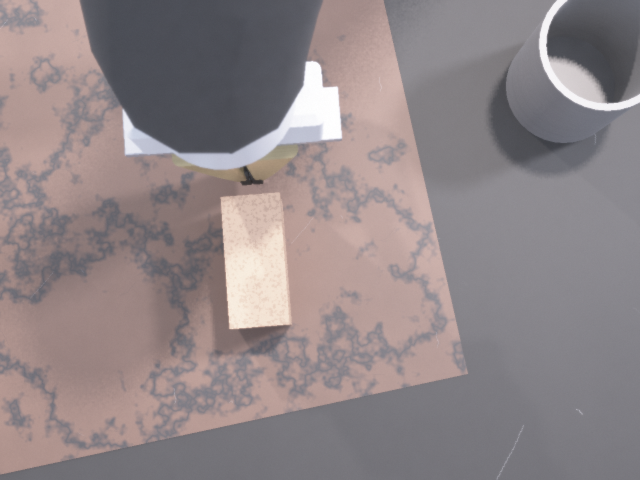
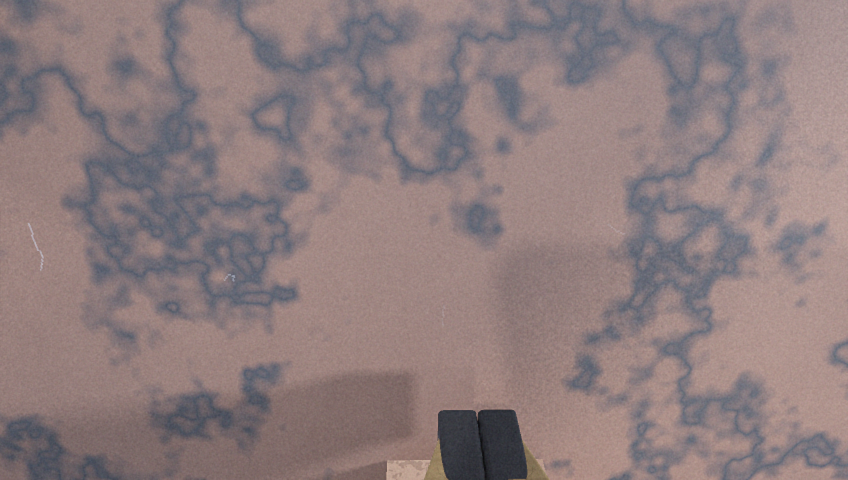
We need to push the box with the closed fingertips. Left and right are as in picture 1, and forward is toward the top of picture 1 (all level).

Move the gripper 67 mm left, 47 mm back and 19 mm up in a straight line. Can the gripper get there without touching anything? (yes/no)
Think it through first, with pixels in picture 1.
Path of the gripper's tip: [251, 171] to [126, 249]
Height above the table: 17 mm to 36 mm
After 19 mm, a finger hits the box at [225, 197].
Answer: no
